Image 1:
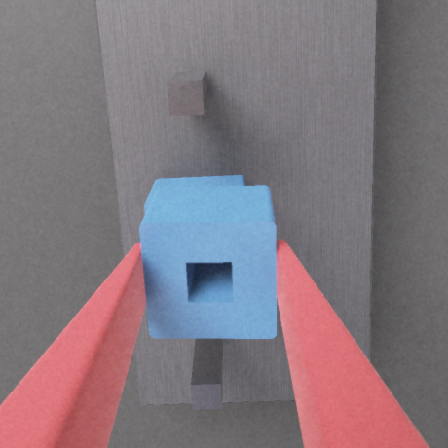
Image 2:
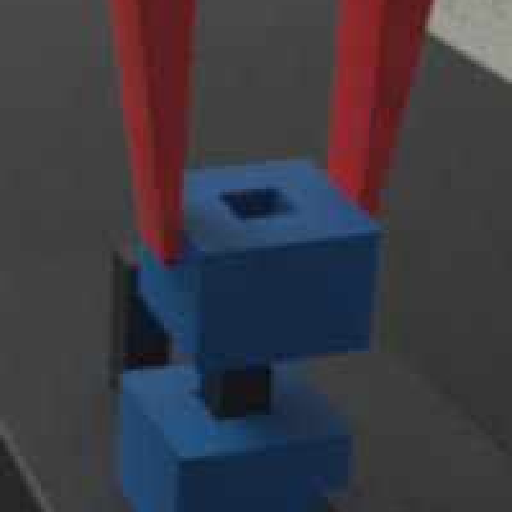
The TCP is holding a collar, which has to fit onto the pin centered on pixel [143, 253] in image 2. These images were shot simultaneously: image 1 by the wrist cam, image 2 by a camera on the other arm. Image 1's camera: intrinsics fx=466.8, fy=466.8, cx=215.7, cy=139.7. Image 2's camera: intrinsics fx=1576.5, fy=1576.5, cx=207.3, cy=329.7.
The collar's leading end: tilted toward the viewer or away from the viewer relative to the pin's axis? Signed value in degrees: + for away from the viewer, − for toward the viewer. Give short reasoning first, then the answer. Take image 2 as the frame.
Leading end at [251, 319]
10 mm back along its center line: [255, 257]
If it were straight, that would be at [256, 256]
The difference has a component of 1.6 px toward the viewer
At about 2.71 px/mm, that's 1.6 / 2.71 = 0.6 mm
Its tail end leans asin(0.6 / 10) = 3° that way, so its leading end points away from the viewer
=> 3

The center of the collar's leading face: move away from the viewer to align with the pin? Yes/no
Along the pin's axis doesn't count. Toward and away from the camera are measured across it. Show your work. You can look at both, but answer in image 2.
Leading end at [251, 319], pin at [143, 253]
Gap along the axis ≈ 2.6 mm
Pushed straight on, it lands at [250, 336]
Its miss has a component of 76.0 px toward the viewer
Scale that way ≈ 2.64 px/mm
Offset = 76.0 / 2.64 = 28.8 mm
=> Yes

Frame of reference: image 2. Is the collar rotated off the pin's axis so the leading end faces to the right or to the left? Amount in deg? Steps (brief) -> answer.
Leading end at [251, 319]
10 mm back along its center line: [255, 257]
If it were straight, that would be at [256, 256]
The difference has a component of 1.2 px to the left
At about 7.01 px/mm, that's 1.2 / 7.01 = 0.2 mm
Its tail end leans asin(0.2 / 10) = 1° that way, so its leading end points to the right
=> Right, 1 degree

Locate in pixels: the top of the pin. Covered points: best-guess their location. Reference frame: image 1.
[185, 98]

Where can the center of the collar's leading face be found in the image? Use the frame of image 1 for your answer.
[215, 237]

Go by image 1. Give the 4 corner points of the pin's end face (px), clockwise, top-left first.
[166, 81], [201, 79], [204, 114], [169, 116]

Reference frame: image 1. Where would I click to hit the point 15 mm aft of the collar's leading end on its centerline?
[210, 272]

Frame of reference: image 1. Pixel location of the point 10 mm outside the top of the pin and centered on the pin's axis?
[181, 105]

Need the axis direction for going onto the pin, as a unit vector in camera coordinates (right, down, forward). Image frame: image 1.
[0.02, -0.23, 0.97]

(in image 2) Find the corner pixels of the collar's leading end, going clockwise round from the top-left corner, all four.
[137, 291], [298, 269], [372, 349], [197, 376]

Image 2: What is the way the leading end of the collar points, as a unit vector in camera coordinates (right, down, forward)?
[-0.04, 0.88, 0.48]

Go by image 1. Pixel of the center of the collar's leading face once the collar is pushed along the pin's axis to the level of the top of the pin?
[215, 233]

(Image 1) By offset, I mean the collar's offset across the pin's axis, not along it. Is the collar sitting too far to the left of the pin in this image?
No

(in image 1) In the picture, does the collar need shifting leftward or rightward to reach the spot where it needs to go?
It needs shifting leftward.
